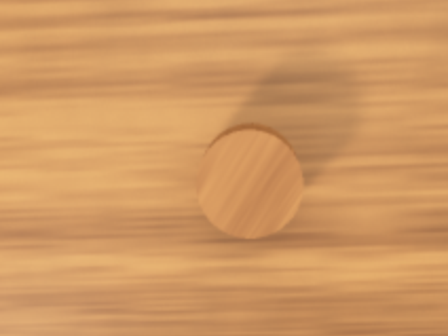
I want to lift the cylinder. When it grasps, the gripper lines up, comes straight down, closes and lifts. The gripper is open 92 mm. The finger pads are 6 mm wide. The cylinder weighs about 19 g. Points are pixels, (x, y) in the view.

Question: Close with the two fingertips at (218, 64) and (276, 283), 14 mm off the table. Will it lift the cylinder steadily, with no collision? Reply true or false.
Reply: true
